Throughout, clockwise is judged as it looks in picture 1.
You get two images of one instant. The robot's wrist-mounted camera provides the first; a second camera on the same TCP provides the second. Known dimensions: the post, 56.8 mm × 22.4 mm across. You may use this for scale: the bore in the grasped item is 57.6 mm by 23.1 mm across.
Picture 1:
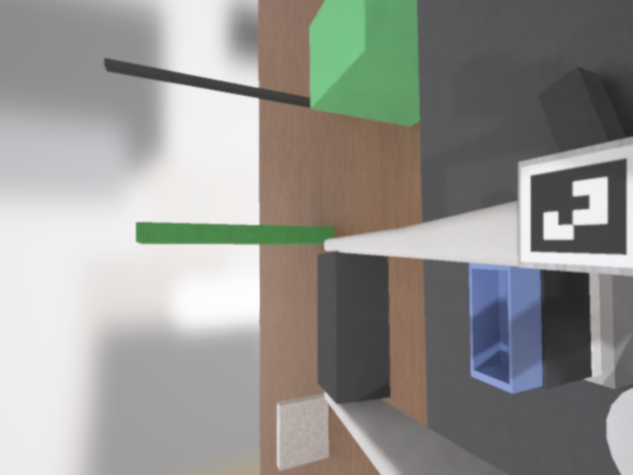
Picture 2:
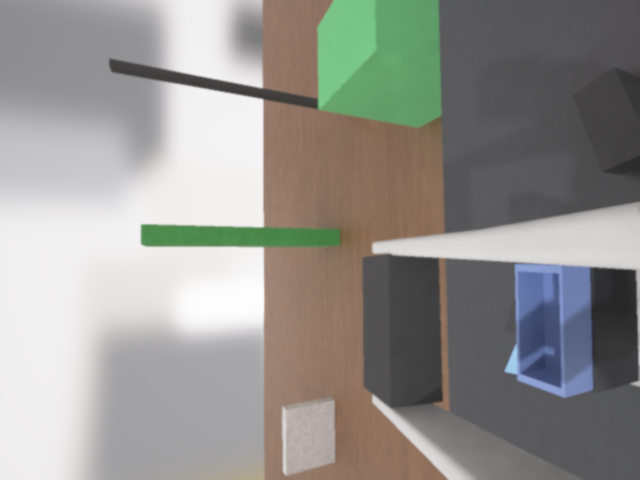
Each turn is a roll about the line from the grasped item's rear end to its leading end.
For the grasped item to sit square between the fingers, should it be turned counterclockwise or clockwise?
Clockwise

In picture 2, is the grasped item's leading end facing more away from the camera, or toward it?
Away
